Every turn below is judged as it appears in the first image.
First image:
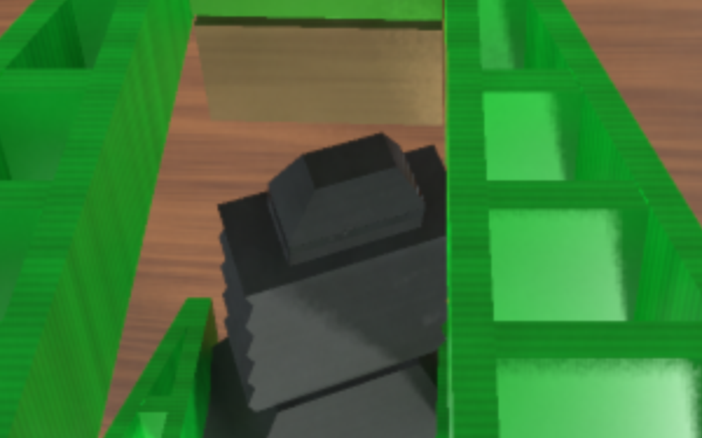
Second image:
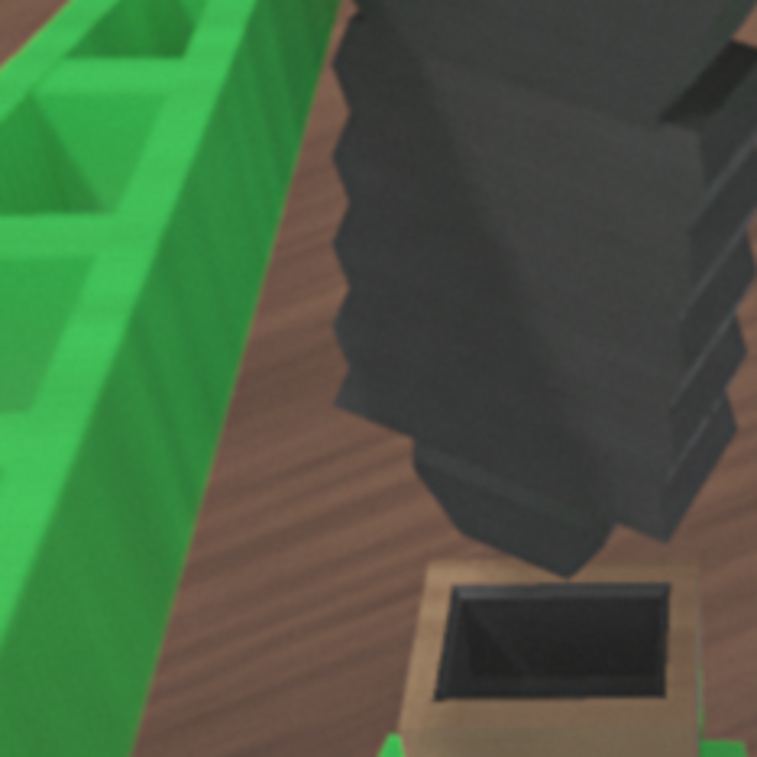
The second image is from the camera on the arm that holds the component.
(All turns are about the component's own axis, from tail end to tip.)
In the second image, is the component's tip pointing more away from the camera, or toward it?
away

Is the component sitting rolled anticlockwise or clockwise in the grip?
anticlockwise

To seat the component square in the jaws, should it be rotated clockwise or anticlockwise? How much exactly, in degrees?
clockwise, 23 deg
